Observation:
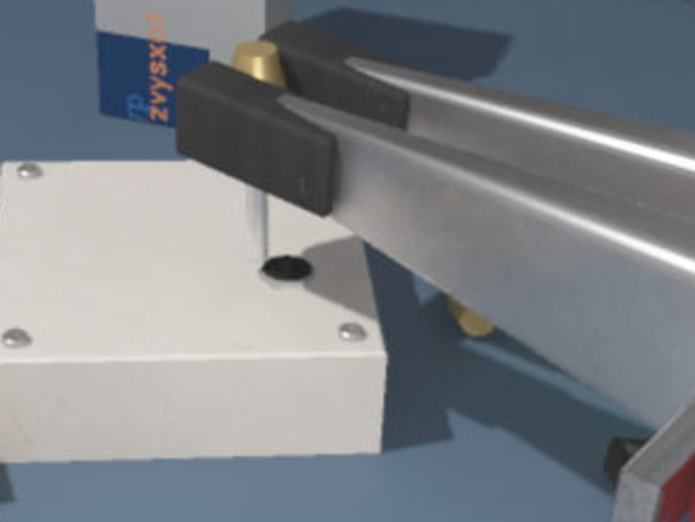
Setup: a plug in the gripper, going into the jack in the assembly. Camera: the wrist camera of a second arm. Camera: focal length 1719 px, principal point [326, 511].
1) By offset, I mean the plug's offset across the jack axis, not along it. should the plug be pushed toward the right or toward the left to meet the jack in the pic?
toward the right
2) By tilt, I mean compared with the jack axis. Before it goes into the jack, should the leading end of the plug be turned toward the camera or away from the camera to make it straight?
away
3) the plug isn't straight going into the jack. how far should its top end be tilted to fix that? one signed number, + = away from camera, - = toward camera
-2°
